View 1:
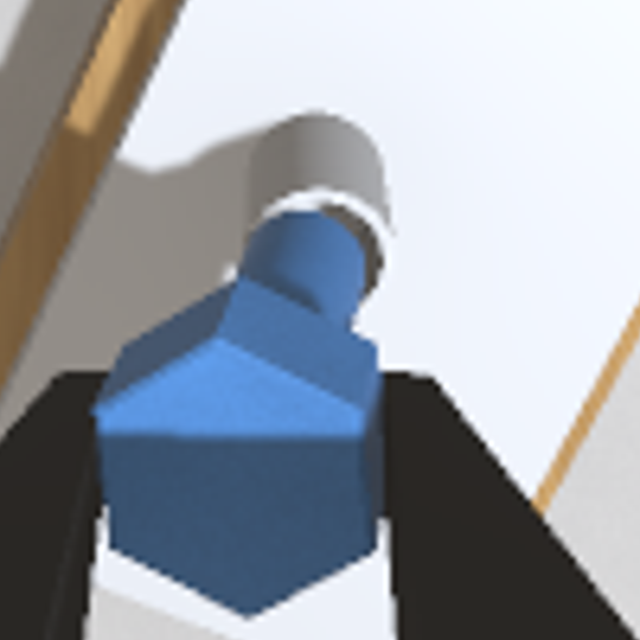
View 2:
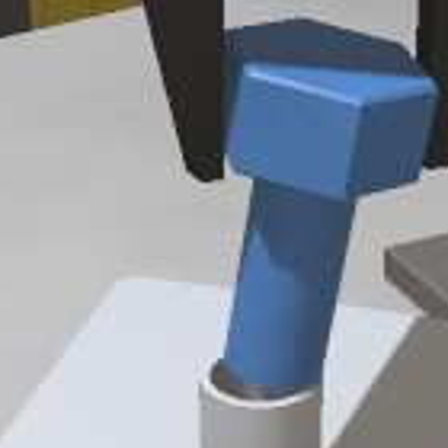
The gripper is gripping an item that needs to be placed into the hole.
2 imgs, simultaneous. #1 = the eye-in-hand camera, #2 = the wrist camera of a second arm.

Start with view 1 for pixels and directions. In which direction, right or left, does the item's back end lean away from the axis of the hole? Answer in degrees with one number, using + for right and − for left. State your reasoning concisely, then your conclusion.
Tip at [304, 267]
30 mm back along its center line: [248, 434]
If it were straight, that would be at [310, 431]
The difference has a component of 62.7 px left
At about 12.55 px/mm, that's 62.7 / 12.55 = 5.0 mm
Its back end leans asin(5.0 / 30) = 10° that way, so its tip points right
Answer: -10
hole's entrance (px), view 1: [319, 260]
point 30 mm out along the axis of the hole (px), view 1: [328, 422]
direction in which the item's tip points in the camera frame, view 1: [0.17, -0.24, 0.95]
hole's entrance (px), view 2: [260, 374]
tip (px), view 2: [272, 364]
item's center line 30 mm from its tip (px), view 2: [318, 121]
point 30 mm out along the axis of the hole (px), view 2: [259, 133]
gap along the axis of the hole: 1.1 mm
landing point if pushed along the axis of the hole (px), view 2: [272, 372]
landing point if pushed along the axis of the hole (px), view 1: [304, 262]

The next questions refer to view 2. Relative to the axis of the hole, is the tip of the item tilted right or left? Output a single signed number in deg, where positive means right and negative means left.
-9

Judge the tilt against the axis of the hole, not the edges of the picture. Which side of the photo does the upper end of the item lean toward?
The right.
